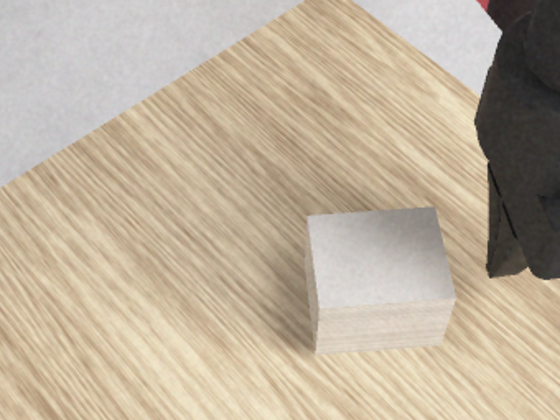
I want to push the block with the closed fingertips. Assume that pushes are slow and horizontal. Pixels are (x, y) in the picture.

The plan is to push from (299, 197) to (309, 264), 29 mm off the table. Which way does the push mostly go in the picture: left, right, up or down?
down

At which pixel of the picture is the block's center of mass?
(374, 281)

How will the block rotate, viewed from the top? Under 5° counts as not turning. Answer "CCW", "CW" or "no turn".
CCW
